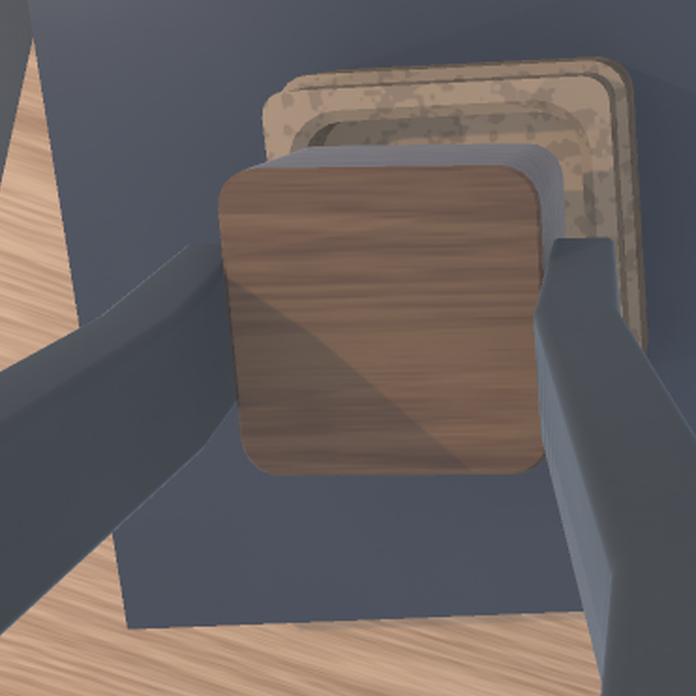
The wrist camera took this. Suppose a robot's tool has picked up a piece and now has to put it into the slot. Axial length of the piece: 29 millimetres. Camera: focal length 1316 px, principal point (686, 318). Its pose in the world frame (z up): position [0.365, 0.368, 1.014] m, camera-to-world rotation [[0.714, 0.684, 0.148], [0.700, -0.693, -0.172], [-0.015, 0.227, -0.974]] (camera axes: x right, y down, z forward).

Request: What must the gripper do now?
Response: Twist the piece 2 degrees counterclockwise, as seen from its rear end. Then push it straight in.

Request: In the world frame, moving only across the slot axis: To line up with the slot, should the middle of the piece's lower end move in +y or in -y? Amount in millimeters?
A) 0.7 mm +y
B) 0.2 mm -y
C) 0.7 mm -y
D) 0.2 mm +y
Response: A

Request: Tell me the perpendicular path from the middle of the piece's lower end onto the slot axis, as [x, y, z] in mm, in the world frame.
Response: [-0.9, 0.7, 0.0]

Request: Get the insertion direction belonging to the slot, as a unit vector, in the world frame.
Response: [0.00, 0.00, -1.00]

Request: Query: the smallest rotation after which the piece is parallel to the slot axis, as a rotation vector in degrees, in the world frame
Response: [0, 0, 0]

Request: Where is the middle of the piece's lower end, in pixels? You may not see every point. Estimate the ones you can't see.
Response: (430, 282)

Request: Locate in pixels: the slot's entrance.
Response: (448, 256)

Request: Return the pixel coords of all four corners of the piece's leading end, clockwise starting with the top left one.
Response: (286, 149), (558, 146), (568, 408), (308, 411)

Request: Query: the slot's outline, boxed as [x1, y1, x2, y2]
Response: [295, 110, 595, 394]

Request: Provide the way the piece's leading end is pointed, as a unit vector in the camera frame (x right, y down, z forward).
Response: [0.02, -0.23, 0.97]

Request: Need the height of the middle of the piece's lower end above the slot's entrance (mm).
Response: 16.0

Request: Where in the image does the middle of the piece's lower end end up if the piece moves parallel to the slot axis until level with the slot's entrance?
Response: (449, 263)
